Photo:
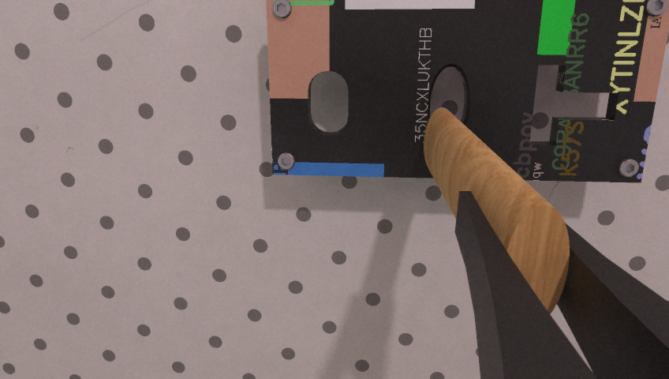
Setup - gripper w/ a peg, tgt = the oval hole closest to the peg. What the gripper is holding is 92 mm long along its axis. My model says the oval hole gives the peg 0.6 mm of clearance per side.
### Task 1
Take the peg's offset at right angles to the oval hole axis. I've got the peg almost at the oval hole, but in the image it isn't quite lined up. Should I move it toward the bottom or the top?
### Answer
top
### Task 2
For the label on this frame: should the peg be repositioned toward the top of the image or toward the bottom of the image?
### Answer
Top
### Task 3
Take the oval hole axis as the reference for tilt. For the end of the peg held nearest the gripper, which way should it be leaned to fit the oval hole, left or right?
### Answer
left
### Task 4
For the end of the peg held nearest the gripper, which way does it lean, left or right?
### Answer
right
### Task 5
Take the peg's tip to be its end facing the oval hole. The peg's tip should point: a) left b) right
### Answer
b
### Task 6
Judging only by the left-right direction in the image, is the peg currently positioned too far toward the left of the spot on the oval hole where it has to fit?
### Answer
Yes
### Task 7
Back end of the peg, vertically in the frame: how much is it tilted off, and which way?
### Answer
3°, down
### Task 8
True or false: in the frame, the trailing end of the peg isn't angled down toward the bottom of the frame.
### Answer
False
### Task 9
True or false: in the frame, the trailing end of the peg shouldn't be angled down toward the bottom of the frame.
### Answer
True
